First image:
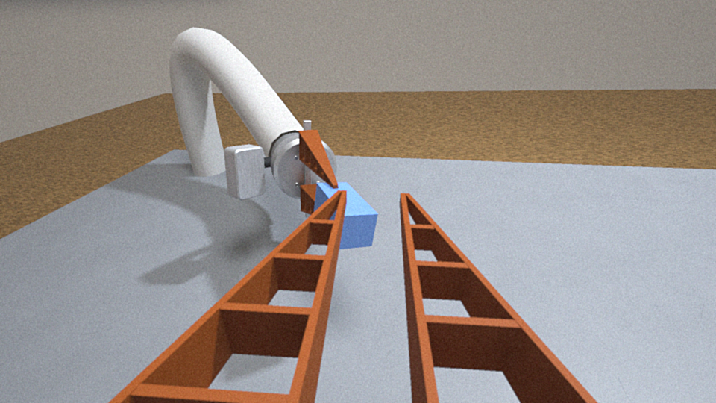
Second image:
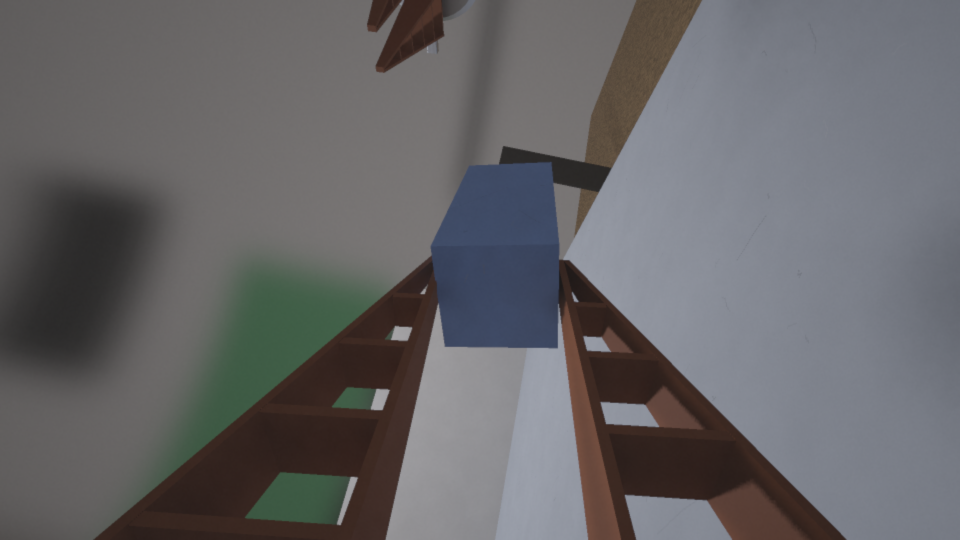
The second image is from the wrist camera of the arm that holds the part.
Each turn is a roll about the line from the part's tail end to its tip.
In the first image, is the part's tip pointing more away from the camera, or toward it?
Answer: toward

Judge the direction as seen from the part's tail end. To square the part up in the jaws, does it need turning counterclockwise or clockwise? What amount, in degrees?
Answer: 5 degrees clockwise

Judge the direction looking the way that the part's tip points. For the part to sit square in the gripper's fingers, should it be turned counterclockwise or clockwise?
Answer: clockwise

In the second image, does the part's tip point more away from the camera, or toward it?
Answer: away

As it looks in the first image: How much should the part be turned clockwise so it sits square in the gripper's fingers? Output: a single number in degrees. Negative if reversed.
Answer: -5
